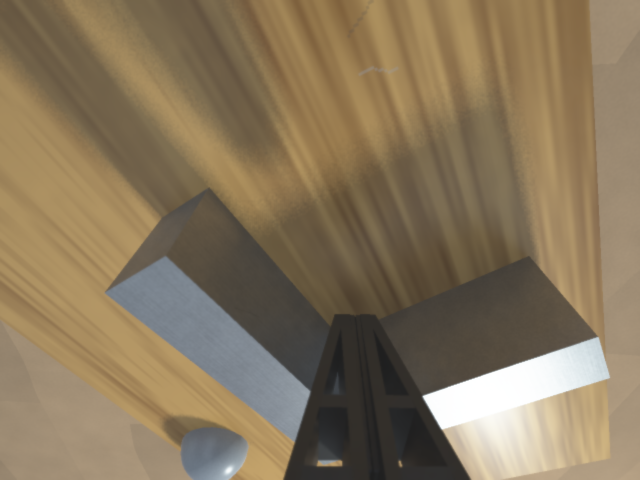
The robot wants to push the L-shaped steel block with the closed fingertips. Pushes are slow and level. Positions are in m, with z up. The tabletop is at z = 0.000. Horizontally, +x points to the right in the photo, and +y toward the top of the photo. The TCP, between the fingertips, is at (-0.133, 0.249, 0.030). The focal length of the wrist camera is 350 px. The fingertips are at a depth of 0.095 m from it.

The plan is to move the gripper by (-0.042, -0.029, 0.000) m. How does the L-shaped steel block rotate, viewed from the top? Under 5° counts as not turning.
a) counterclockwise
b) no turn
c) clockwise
a
